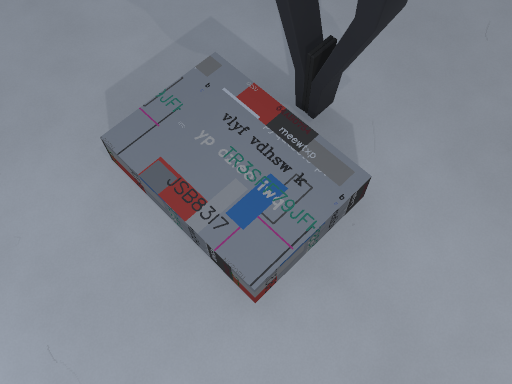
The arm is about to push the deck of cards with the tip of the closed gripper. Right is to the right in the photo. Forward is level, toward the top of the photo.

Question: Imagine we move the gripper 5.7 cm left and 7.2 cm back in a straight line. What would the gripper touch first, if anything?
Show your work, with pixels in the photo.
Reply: Path of the gripper's tip: (314, 103) to (190, 240)
Height above the table: 0.6 cm to 0.6 cm
After 1.3 cm, a finger hits the deck of cards at (289, 129).
Answer: The deck of cards
